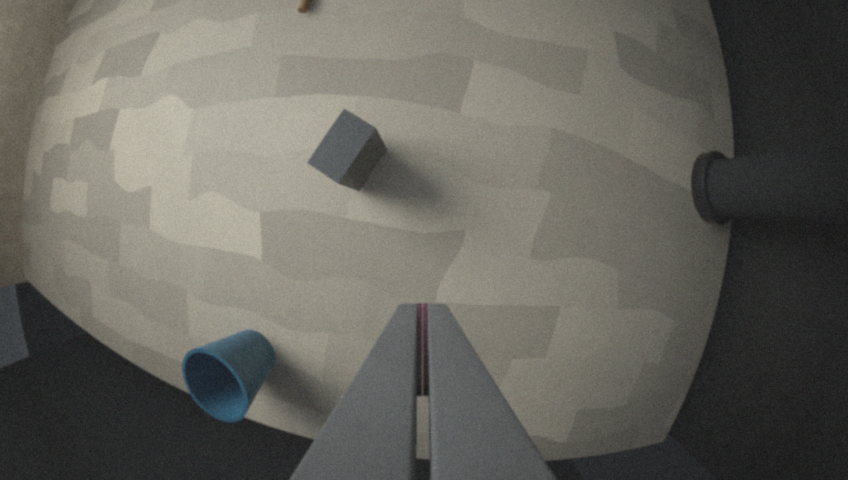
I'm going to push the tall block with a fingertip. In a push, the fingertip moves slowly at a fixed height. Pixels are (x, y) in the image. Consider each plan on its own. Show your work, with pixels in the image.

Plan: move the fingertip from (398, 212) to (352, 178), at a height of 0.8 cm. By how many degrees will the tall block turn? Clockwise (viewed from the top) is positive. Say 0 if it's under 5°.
Center of mass: (352, 154)
Looking along the push, its line passes 1.5 cm left of the center of mass.
Pushing on the left turns it clockwise.
Answer: 29

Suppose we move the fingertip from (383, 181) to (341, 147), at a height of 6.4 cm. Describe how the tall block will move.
Center of mass: (352, 154)
The push is 6.4 cm up, and the edge of the base is 1.4 cm past the center of mass.
Tipping takes table friction over about 0.2, and most tables have more.
Answer: It starts to tip over.

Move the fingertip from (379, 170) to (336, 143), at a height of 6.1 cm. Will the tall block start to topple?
Center of mass: (352, 154)
The push is 6.1 cm up, and the edge of the base is 1.3 cm past the center of mass.
Tipping takes table friction over about 0.2, and most tables have more.
Answer: Yes.
